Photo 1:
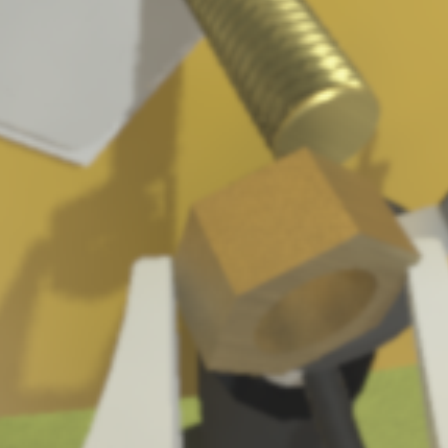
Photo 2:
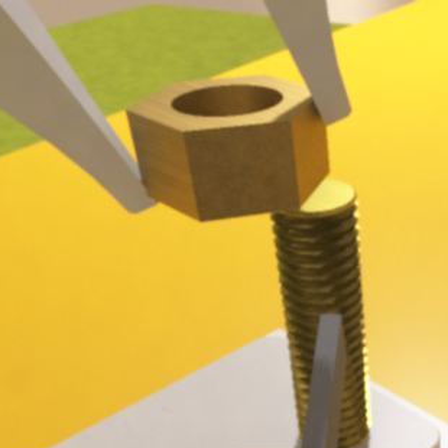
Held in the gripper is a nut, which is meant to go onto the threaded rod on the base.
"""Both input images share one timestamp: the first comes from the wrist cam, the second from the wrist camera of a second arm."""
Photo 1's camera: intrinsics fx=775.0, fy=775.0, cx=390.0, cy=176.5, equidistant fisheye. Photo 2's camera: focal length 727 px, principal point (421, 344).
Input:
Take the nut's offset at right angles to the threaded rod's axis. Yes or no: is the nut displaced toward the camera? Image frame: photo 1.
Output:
No
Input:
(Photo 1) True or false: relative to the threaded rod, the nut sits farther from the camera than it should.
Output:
True
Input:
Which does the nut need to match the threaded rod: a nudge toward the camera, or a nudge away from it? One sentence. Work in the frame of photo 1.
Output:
It needs a nudge toward the camera.
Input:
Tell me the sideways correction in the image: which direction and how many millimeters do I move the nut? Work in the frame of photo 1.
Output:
Right, 16.3 mm
